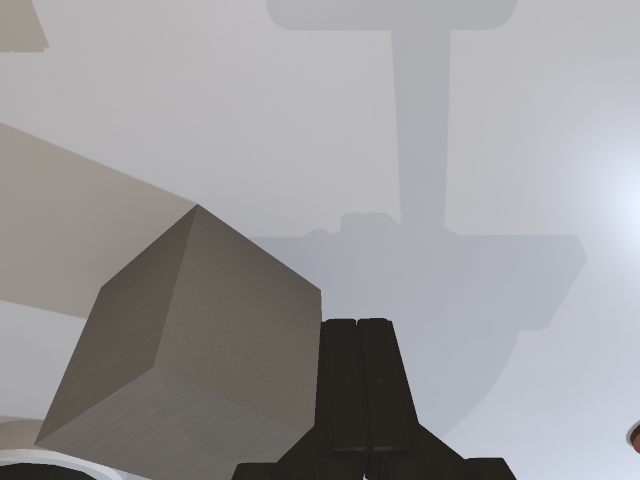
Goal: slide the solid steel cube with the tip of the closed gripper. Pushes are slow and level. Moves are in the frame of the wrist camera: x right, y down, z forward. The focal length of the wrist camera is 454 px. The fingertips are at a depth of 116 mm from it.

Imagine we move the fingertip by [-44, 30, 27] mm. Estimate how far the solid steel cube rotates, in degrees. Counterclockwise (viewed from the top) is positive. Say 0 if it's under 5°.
0

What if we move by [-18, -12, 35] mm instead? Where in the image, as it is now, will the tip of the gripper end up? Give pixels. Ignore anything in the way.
[291, 280]

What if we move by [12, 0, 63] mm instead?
[372, 303]

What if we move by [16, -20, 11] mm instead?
[407, 257]

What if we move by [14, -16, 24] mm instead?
[392, 268]

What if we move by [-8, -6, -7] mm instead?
[325, 318]

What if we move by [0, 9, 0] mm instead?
[354, 374]

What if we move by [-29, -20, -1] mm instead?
[243, 259]
